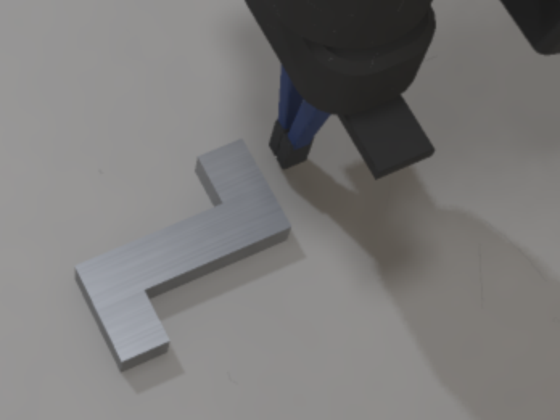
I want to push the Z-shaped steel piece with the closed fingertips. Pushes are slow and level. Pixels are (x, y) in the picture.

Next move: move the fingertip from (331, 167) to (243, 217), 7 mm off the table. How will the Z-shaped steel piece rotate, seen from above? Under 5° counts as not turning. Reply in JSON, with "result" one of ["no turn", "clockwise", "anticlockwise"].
{"result": "no turn"}
